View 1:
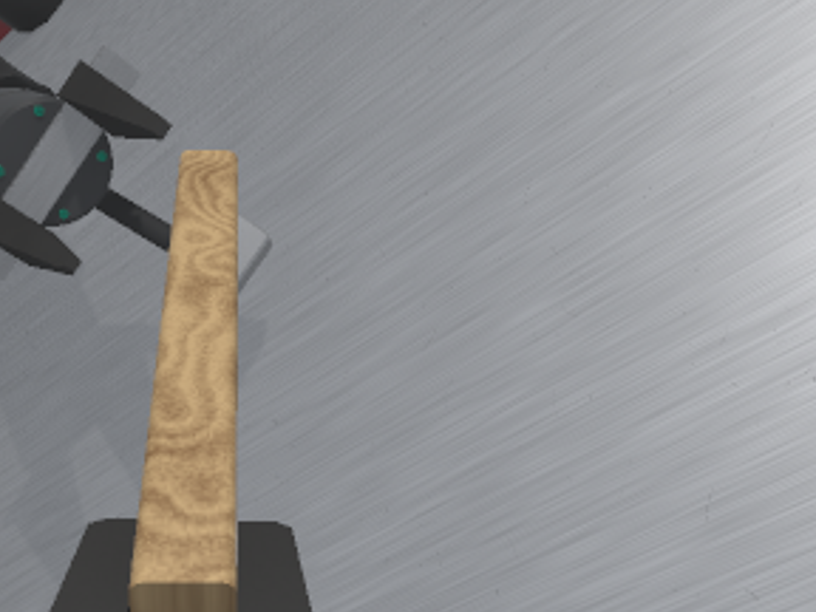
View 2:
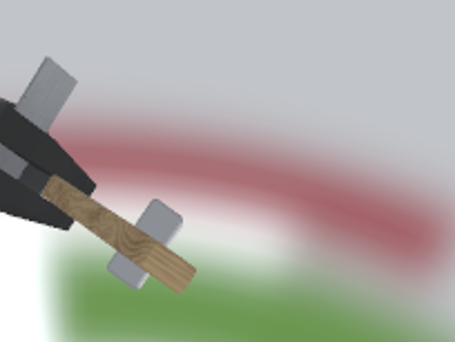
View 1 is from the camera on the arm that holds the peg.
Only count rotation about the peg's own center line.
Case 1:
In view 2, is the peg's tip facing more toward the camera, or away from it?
Toward
